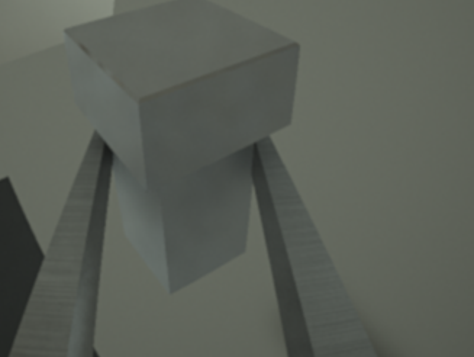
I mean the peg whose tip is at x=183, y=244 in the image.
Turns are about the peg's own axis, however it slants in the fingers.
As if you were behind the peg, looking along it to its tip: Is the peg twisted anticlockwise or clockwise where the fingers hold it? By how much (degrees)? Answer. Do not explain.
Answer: 31.2 degrees anticlockwise
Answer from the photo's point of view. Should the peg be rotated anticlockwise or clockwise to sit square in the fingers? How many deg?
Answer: 31.2 degrees clockwise
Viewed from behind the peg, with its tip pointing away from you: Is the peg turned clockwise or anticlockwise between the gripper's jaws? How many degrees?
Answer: 31.2 degrees anticlockwise
